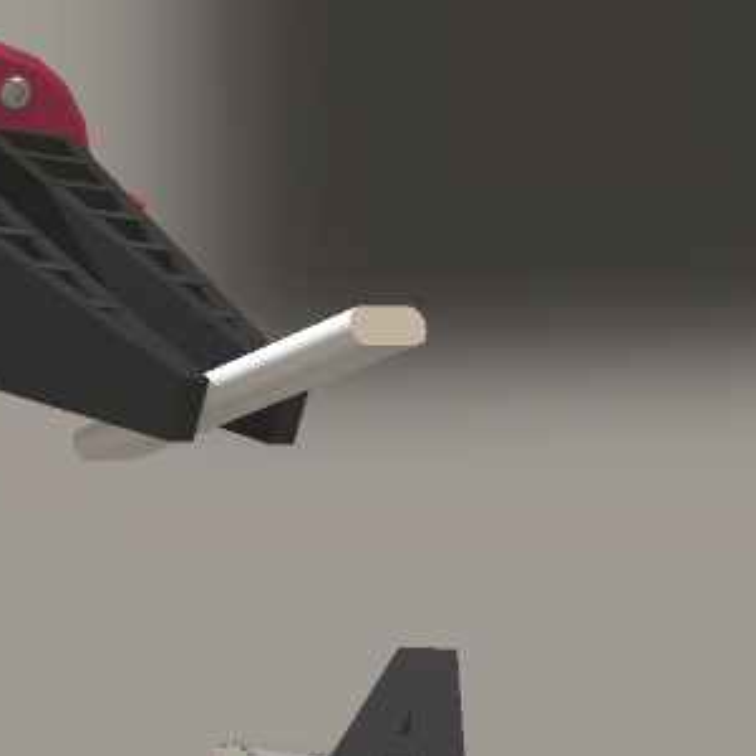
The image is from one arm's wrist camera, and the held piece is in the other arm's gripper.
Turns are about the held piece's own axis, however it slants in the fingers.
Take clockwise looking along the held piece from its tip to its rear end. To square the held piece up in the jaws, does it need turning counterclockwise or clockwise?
Clockwise
